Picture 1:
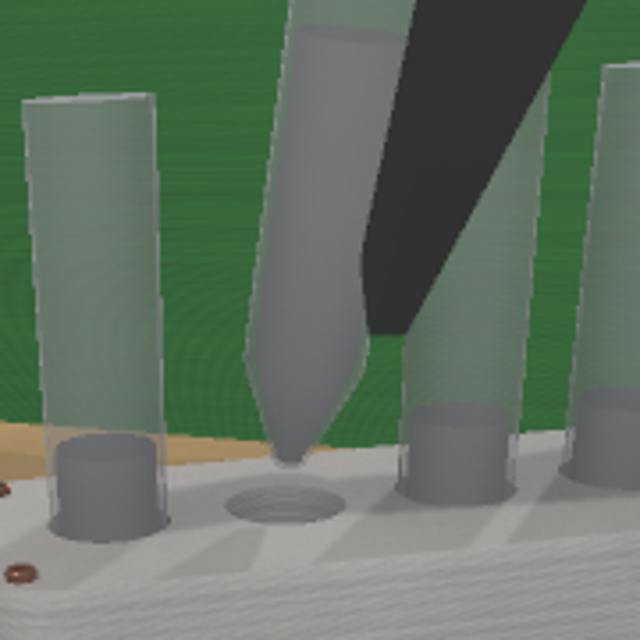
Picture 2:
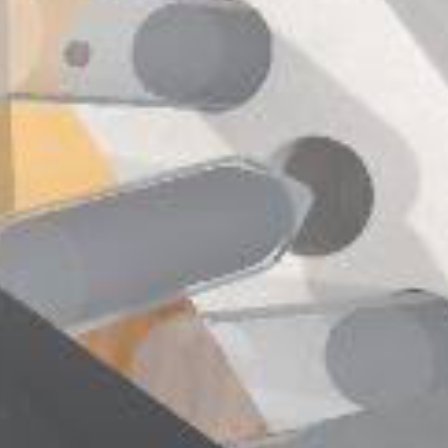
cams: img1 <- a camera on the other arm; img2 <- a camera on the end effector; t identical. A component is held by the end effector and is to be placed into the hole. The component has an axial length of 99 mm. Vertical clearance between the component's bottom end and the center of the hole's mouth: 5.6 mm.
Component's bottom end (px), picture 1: [288, 464]
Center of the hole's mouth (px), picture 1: [284, 504]
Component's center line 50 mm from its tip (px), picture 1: [347, 82]
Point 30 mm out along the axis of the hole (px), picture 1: [287, 288]
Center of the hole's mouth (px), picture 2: [311, 196]
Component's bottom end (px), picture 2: [298, 197]
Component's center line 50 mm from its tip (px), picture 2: [66, 266]
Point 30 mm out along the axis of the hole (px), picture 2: [195, 198]
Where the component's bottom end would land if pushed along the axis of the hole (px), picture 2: [318, 197]
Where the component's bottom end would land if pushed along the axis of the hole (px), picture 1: [287, 502]
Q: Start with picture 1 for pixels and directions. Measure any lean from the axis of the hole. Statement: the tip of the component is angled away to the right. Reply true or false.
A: false
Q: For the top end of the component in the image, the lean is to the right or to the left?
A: right
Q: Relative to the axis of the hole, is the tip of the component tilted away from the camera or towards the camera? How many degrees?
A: Away, 7°
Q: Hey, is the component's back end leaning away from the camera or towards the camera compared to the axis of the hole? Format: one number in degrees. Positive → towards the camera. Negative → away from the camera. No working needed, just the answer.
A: 7
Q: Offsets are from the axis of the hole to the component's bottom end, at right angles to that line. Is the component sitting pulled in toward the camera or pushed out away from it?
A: Pushed out away from the camera, 1 mm.
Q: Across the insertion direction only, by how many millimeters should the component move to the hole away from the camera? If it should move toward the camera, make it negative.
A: -1 mm
